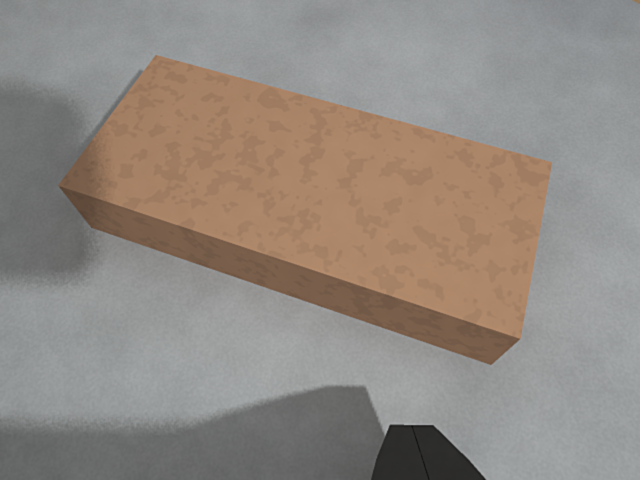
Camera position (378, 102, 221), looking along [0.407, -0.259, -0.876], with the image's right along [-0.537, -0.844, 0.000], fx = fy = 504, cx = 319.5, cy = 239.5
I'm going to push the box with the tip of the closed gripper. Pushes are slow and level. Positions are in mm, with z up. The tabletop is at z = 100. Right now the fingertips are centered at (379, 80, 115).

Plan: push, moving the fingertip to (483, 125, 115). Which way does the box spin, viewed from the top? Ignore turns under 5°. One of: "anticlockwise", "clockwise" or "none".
none
